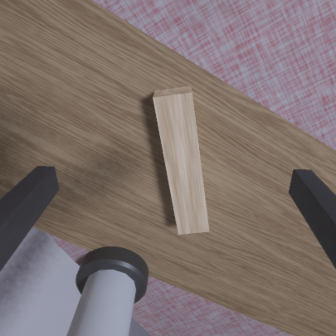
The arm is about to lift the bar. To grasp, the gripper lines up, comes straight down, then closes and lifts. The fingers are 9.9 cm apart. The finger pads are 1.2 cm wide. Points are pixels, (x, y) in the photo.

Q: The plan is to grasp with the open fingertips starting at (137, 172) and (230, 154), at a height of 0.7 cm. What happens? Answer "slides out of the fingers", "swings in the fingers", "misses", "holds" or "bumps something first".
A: holds
